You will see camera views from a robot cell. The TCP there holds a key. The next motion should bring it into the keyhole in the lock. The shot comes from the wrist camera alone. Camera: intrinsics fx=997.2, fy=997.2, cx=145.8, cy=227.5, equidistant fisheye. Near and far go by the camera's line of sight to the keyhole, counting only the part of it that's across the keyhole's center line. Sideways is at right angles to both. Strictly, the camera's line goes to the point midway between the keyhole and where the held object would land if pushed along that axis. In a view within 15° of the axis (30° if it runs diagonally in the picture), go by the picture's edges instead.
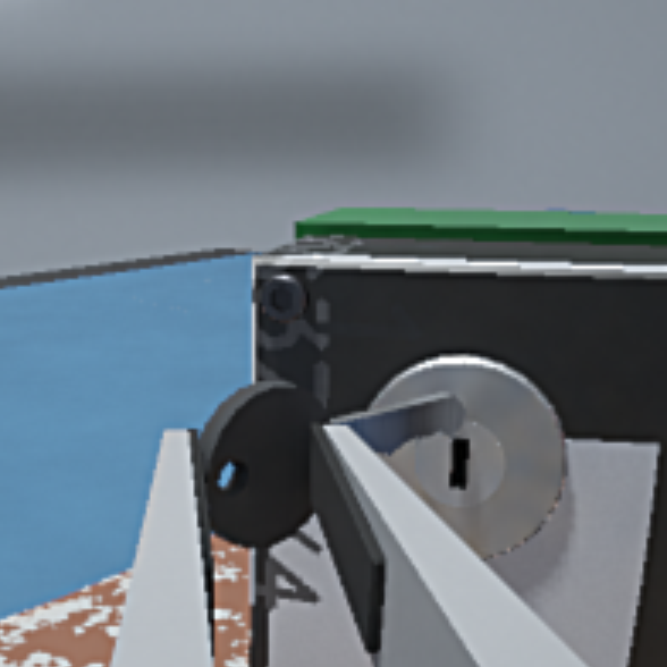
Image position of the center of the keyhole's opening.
(459, 463)

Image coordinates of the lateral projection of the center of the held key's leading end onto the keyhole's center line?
(458, 465)

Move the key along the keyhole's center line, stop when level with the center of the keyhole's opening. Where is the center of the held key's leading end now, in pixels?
(460, 413)

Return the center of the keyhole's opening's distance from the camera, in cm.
14.0 cm

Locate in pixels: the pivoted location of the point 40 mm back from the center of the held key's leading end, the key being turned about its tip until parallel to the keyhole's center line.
(400, 524)

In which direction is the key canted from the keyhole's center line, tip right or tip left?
Right

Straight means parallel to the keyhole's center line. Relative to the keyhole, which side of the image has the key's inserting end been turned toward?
Right

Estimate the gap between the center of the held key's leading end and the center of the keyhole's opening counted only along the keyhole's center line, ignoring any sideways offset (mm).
0.6 mm

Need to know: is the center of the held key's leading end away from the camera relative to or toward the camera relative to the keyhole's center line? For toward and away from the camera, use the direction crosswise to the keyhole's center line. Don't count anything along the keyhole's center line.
Toward

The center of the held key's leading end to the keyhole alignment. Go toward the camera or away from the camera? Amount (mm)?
Away, 6.7 mm

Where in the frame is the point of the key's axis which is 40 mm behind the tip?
(233, 473)
